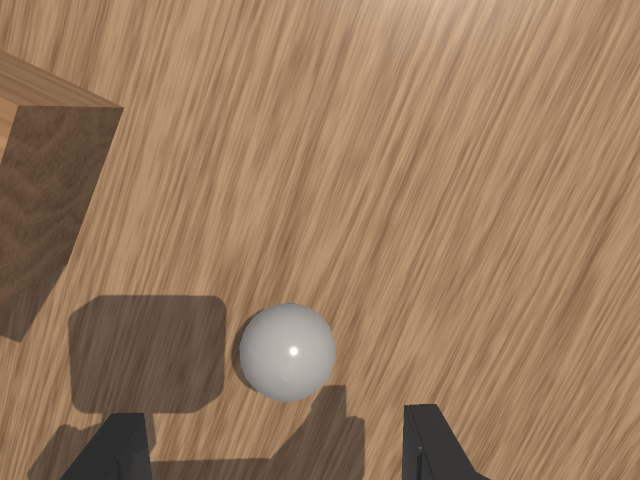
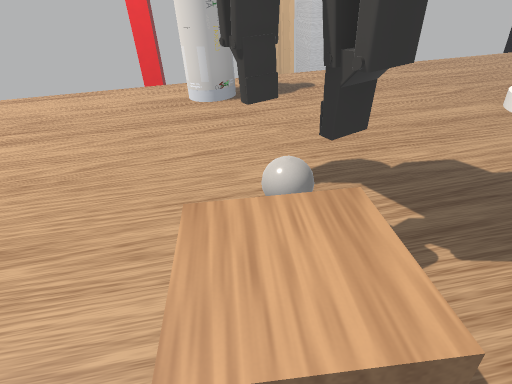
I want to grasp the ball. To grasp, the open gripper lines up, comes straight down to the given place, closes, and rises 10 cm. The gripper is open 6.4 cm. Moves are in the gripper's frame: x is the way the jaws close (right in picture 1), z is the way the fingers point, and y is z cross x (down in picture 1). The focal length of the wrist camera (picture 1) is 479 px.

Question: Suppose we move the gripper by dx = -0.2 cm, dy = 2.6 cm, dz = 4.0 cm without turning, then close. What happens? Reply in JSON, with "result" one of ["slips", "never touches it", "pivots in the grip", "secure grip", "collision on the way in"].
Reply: {"result": "never touches it"}

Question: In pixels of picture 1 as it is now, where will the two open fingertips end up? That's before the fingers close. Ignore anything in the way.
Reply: (189, 437) and (373, 432)

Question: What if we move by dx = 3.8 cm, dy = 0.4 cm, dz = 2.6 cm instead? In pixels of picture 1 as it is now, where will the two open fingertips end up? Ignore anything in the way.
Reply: (302, 401) and (508, 395)

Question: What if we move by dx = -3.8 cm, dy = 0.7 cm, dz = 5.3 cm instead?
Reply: (93, 370) and (270, 365)

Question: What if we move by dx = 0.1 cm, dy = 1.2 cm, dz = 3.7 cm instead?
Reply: (191, 406) and (382, 400)

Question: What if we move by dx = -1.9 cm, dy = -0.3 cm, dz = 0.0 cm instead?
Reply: (71, 443) and (327, 435)

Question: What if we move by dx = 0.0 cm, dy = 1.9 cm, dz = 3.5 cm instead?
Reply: (189, 429) and (381, 423)
